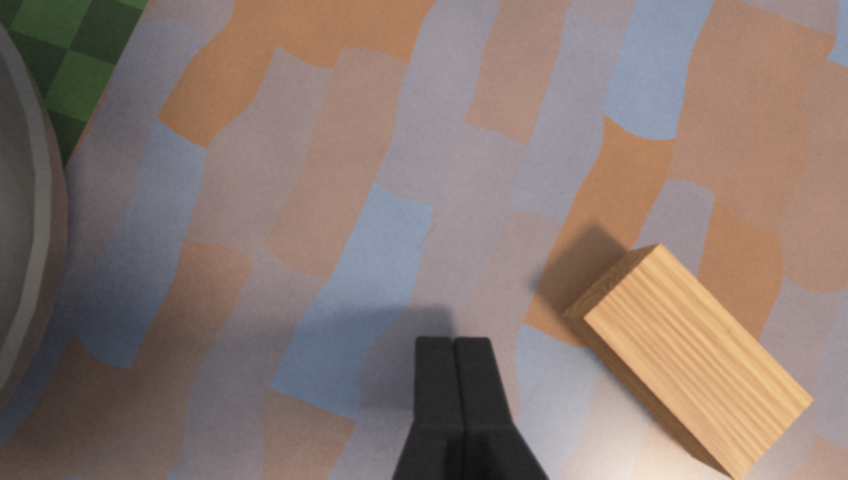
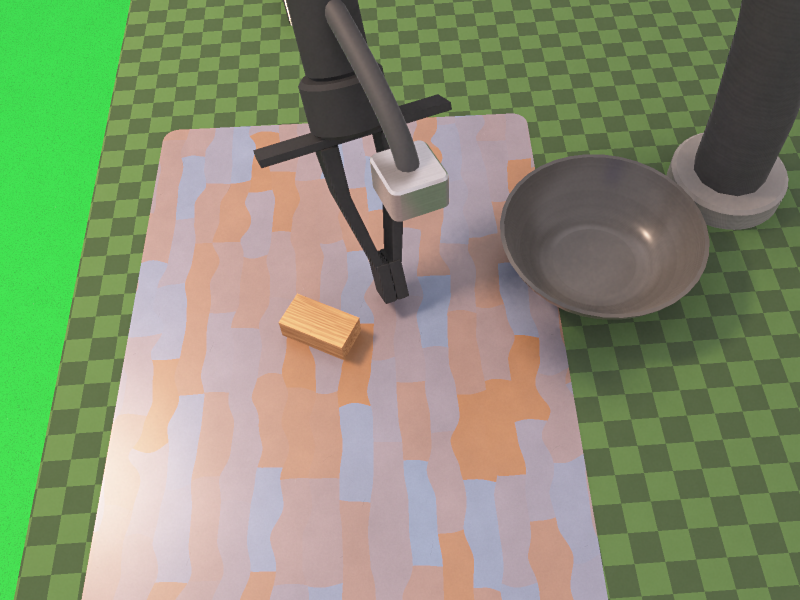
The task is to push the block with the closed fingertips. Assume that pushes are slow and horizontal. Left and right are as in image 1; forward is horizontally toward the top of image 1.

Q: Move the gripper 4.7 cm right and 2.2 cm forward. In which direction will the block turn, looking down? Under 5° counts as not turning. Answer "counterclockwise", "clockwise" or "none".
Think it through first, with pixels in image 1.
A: The push goes from (450, 379) to (627, 292).
In image 1, it goes mostly right.
The center of mass is at (677, 354).
The push's line passes above the center of mass.
Pushing right, above the center of mass, turns it clockwise.
Answer: clockwise

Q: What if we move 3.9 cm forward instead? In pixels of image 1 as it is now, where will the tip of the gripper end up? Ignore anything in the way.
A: (449, 229)
